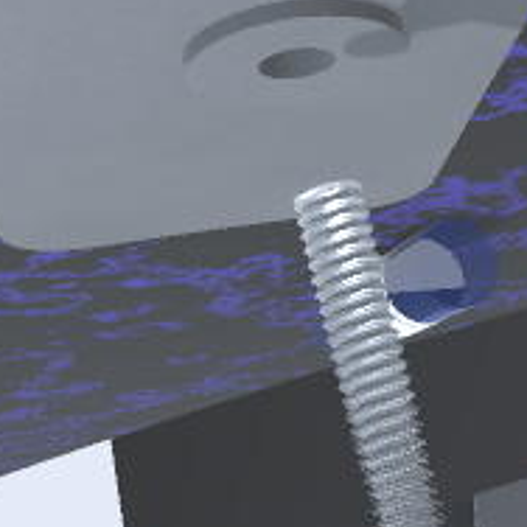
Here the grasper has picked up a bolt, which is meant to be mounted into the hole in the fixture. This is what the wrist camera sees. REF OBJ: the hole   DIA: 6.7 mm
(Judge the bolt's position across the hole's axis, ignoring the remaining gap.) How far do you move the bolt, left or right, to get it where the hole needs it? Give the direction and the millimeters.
1.0 mm left

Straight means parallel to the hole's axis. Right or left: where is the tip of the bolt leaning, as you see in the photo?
left
